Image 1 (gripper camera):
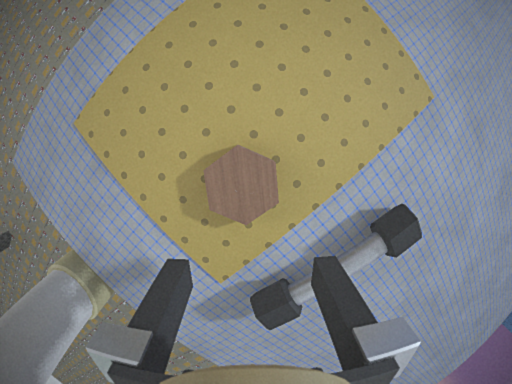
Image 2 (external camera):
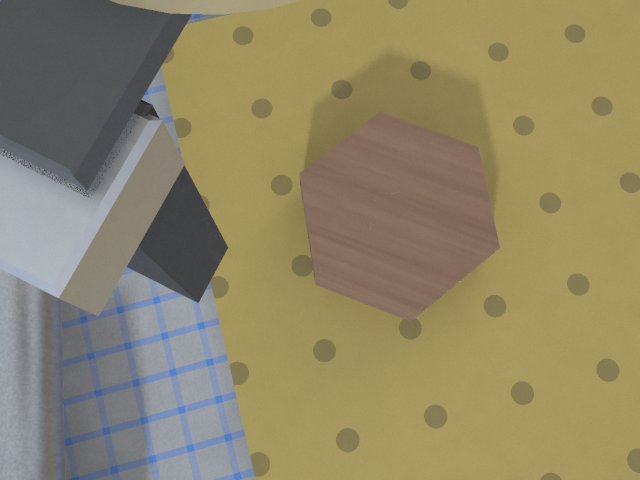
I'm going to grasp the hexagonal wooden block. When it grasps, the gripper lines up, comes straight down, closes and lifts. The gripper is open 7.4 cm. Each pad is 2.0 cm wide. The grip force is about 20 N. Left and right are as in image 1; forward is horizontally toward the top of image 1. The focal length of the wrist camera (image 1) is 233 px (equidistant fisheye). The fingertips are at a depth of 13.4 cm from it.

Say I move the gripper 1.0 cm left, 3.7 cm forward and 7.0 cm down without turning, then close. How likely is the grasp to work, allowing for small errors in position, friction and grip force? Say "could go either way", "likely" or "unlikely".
likely

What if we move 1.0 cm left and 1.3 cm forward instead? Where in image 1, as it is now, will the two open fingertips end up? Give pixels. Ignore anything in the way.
[172, 253] and [298, 252]

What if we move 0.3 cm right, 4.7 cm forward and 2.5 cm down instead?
[198, 187] and [313, 186]

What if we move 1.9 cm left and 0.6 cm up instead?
[159, 276] and [282, 278]

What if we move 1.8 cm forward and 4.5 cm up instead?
[163, 296] and [341, 293]

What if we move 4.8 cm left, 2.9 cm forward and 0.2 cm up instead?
[112, 227] and [230, 230]

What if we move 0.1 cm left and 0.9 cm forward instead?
[188, 260] and [312, 258]

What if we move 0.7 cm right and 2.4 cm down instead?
[208, 254] and [314, 252]

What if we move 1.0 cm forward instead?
[189, 259] and [313, 257]
